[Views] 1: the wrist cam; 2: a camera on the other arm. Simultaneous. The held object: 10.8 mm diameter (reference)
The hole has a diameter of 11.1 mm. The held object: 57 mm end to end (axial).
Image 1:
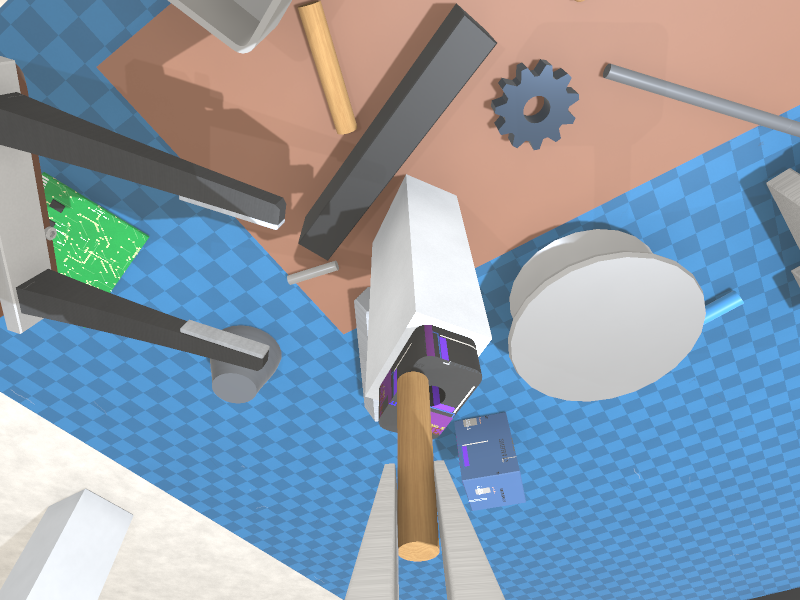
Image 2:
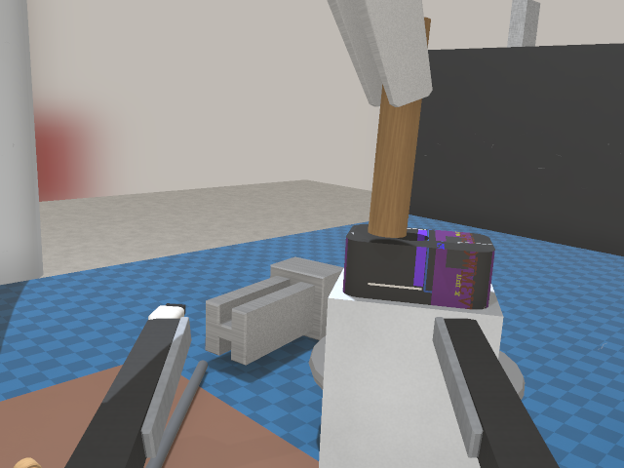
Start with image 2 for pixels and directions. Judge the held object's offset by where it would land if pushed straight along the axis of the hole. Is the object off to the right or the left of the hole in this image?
The left
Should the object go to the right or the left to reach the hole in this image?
The right
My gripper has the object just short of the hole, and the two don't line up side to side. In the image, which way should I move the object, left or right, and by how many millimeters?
Right, 6.8 mm
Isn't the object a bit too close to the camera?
Yes
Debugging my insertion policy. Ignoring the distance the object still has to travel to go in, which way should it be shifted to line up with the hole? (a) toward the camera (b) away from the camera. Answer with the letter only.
b
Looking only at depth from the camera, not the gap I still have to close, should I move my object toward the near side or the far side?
Toward the far side.
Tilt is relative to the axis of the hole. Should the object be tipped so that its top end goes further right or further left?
left
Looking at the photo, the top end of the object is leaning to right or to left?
right
